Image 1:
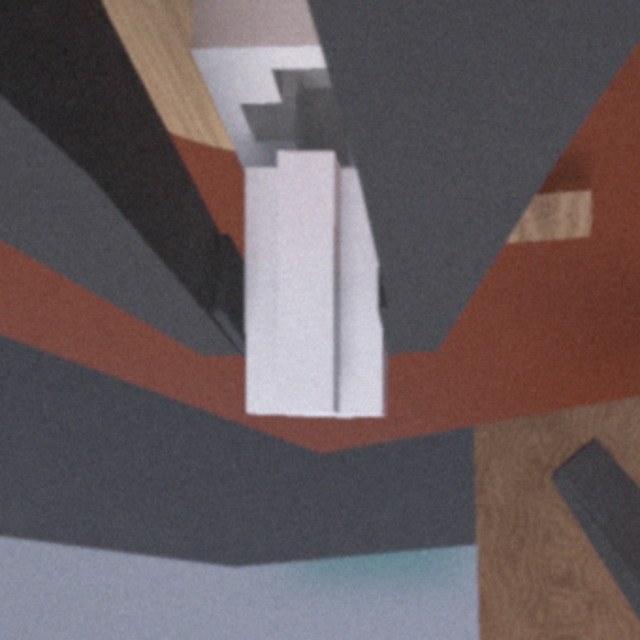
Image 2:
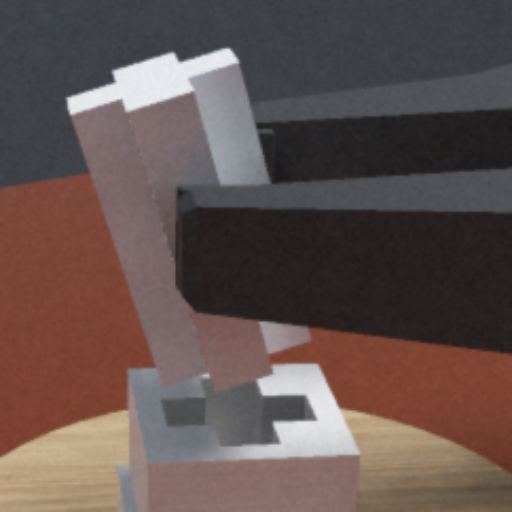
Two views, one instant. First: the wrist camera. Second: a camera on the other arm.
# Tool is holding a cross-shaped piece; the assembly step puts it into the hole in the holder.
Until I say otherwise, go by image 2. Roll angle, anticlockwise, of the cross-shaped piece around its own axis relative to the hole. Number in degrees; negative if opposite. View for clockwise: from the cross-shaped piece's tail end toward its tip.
0
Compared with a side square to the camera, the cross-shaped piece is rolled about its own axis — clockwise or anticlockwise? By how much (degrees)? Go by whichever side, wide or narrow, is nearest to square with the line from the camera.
Anticlockwise, 2°
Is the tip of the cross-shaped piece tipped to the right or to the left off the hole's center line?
Right
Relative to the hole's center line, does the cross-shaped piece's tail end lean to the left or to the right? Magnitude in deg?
Left, 17°
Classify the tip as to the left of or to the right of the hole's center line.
Left
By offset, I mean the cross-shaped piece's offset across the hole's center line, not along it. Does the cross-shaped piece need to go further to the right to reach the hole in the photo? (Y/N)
Y
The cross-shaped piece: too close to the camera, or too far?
Too close
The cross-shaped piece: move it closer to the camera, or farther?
Farther
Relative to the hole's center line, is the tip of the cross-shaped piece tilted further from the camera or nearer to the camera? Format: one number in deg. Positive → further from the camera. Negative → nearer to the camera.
1
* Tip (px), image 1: (319, 178)
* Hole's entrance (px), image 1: (314, 122)
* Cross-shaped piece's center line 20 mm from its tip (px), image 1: (319, 296)
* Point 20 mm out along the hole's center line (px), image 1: (311, 225)
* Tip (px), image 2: (232, 352)
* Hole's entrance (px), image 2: (238, 409)
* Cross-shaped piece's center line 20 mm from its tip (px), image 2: (194, 225)
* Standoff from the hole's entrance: 10.0 mm
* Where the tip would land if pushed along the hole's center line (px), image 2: (230, 412)
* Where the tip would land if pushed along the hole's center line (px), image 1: (321, 127)
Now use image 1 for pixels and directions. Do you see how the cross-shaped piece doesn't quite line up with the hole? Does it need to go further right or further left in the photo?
It needs to go further left.
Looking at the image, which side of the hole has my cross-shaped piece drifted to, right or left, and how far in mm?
Right, 1.2 mm
